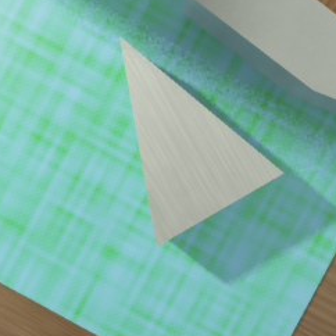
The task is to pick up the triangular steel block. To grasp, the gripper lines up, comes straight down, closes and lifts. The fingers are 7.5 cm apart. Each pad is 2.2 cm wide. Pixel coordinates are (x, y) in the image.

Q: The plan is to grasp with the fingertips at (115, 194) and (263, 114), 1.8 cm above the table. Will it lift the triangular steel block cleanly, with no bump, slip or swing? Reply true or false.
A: true
